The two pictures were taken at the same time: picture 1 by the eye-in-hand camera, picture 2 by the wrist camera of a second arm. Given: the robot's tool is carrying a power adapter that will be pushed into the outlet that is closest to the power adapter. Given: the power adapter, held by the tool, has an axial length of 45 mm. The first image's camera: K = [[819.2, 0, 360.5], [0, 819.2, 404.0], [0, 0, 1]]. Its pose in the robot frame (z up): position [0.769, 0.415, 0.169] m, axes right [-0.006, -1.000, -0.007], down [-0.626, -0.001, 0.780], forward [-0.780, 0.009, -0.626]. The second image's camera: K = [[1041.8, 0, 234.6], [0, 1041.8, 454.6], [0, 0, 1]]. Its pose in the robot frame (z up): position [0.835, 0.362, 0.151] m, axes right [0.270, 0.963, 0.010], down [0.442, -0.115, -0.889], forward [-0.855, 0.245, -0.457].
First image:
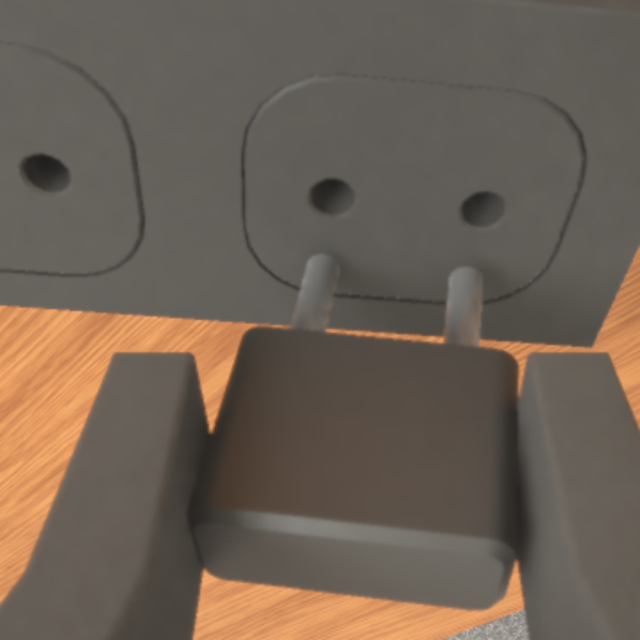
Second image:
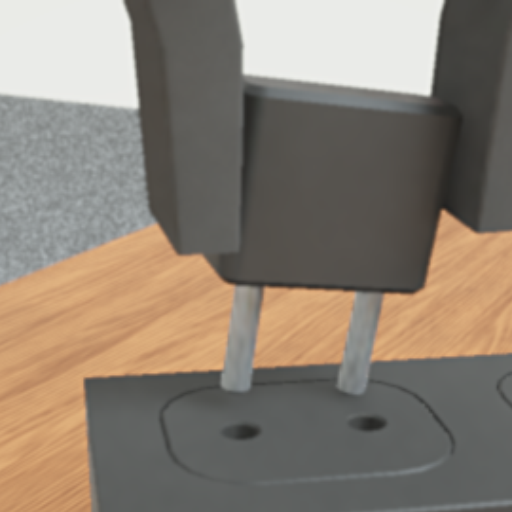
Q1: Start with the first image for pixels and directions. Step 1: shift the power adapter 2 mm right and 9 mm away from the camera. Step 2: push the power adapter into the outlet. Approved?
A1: No. That move goes the wrong way. Tilt the power adapter's tail end 7.1° right, pivoting on its tip. Turn it 5.5° clockwise, as seen from its tail end. Shift the power adapter 2 mm right and 9 mm towards the camera. Then slide it straight in.
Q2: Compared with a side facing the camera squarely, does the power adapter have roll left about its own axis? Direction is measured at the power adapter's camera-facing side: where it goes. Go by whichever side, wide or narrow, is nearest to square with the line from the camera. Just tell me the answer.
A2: yes
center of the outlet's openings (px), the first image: (408, 205)
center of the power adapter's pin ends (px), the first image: (394, 270)
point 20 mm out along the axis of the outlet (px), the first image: (413, 320)
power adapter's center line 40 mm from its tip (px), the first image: (353, 529)
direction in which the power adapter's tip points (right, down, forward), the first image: [0.13, -0.76, 0.63]
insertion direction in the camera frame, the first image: [0.01, -0.78, 0.63]
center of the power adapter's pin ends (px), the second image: (293, 390)
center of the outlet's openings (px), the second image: (303, 425)
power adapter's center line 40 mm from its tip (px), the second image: (340, 124)
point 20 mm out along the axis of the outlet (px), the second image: (309, 295)
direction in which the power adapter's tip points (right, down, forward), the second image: [-0.14, 0.89, 0.44]
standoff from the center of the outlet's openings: 2 mm
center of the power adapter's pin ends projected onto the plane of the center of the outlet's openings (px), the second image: (293, 399)
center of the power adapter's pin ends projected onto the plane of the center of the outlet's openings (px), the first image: (394, 262)
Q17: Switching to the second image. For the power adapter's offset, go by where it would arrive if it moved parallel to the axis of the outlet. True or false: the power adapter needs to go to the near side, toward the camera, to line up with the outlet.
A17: True
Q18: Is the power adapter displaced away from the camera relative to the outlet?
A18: Yes
